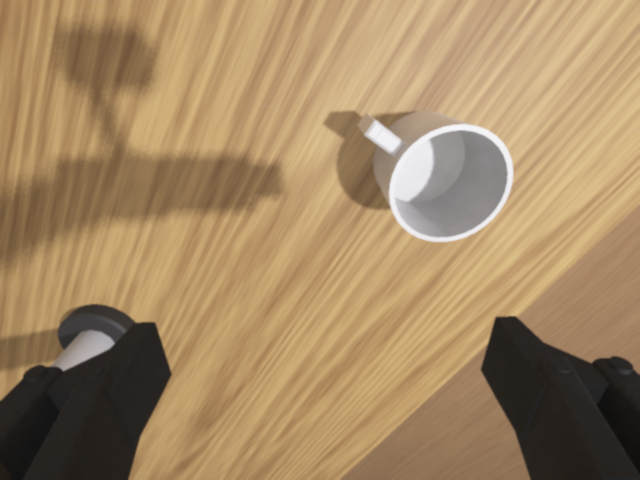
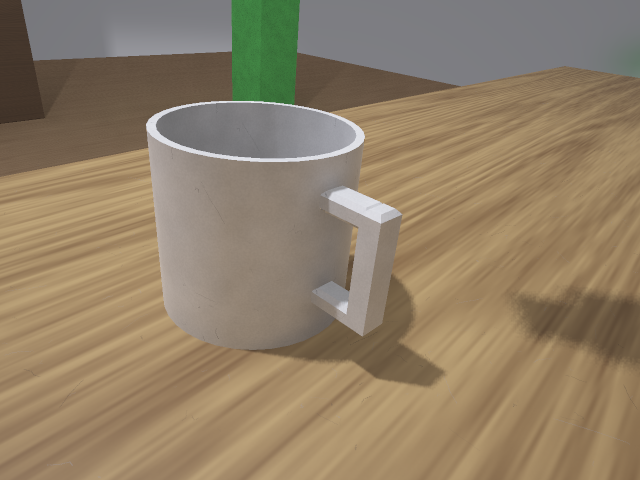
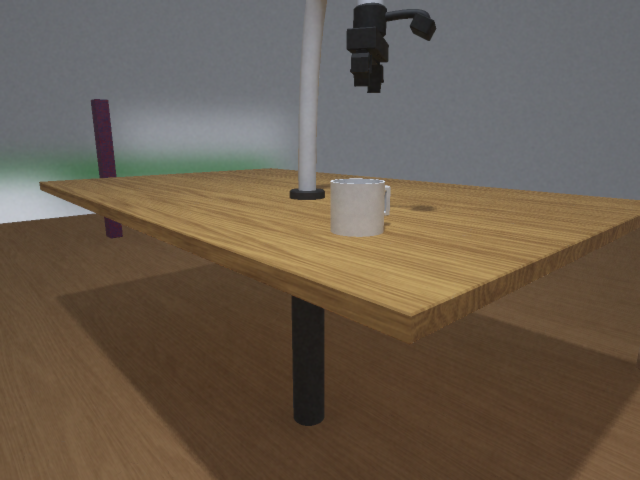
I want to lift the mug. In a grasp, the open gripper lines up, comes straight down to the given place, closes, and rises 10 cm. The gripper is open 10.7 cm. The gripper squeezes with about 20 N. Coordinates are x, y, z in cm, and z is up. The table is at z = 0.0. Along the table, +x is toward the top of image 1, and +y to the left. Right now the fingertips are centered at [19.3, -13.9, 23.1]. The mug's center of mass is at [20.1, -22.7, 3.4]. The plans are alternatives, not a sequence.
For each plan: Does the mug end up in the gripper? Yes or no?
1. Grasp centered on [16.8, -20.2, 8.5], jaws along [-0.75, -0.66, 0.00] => No
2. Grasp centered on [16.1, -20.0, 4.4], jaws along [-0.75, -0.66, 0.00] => No
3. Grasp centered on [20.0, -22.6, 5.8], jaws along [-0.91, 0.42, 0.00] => Yes
